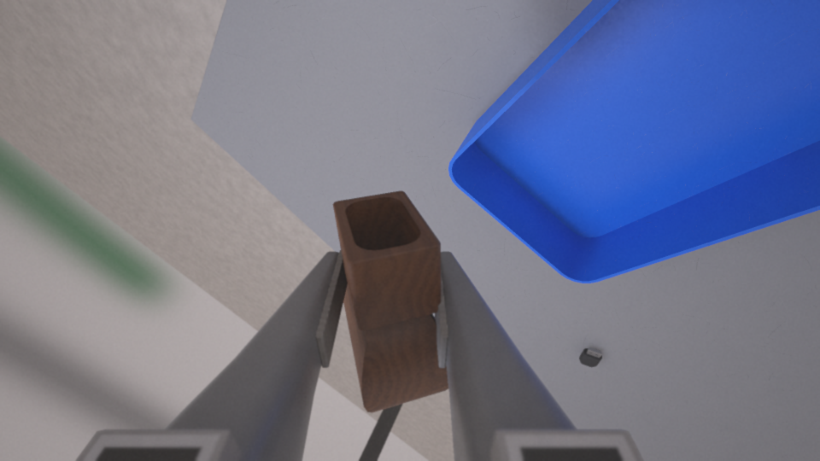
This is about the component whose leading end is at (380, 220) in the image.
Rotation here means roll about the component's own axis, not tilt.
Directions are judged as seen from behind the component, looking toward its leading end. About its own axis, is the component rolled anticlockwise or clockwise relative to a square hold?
clockwise
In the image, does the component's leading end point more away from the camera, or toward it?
toward
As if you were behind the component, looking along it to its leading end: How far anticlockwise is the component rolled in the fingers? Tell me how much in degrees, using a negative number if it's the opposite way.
-16
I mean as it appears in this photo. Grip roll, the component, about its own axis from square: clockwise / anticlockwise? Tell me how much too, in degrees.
16° anticlockwise
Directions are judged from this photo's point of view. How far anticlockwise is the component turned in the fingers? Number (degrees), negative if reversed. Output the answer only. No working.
16
